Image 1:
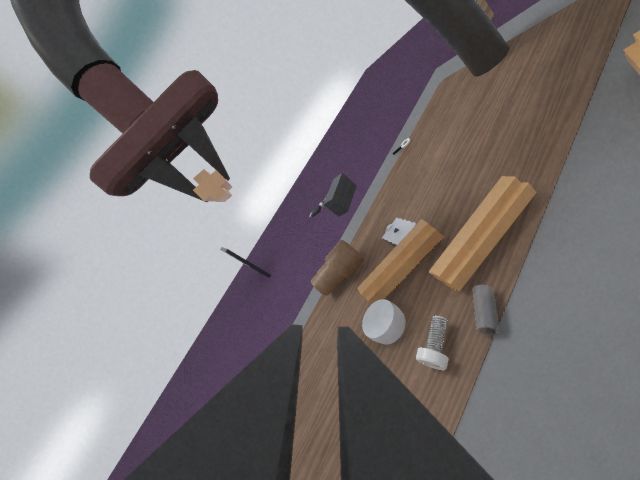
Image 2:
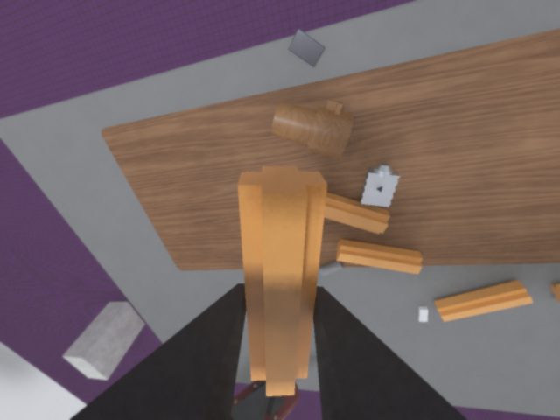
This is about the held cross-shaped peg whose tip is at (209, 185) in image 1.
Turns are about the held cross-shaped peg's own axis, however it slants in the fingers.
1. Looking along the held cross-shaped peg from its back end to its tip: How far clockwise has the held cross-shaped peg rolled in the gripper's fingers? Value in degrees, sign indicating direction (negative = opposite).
-5
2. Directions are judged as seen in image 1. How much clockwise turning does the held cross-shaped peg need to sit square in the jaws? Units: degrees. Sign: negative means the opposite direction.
-5
